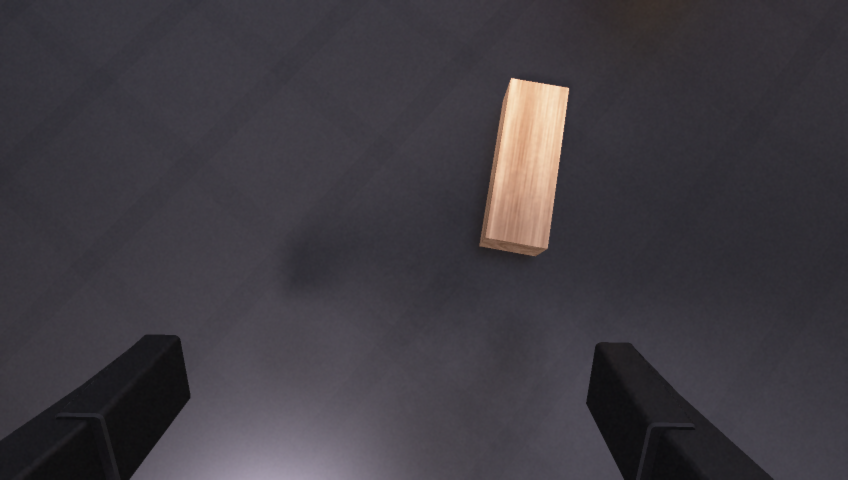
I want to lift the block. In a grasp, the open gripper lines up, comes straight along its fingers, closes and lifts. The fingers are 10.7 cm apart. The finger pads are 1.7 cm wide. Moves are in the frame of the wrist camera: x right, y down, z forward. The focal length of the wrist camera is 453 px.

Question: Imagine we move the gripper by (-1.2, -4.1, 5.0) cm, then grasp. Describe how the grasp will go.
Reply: A finger hits the block on the way in.

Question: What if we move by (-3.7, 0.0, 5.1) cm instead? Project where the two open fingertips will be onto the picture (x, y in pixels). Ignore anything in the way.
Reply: (158, 329) and (441, 334)

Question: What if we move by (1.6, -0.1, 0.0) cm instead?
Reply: (248, 362) and (651, 369)
